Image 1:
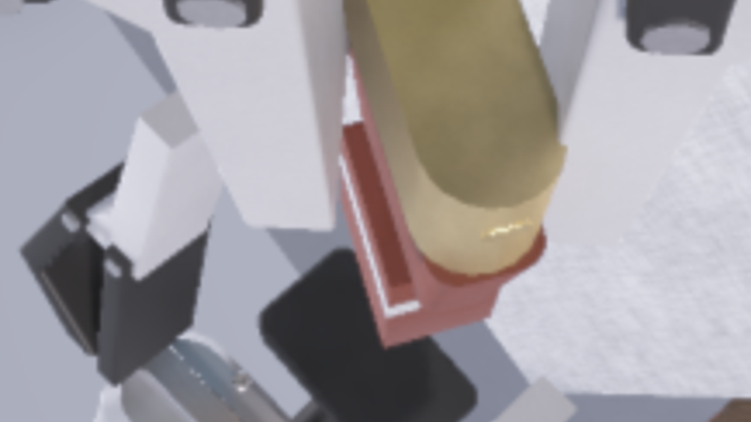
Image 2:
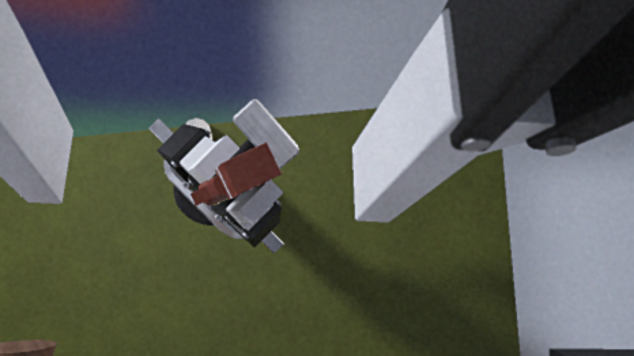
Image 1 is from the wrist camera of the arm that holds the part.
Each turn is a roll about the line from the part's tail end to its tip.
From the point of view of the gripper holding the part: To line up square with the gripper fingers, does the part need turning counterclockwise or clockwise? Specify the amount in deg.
20° clockwise
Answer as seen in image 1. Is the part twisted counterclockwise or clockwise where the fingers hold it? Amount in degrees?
20° counterclockwise
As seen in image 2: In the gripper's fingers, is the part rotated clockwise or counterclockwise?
Clockwise
